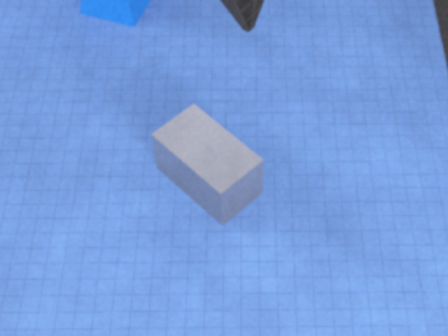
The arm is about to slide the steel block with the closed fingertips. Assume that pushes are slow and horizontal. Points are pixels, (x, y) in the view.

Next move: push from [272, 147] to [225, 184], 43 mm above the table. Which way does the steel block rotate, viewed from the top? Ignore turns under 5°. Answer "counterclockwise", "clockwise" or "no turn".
clockwise
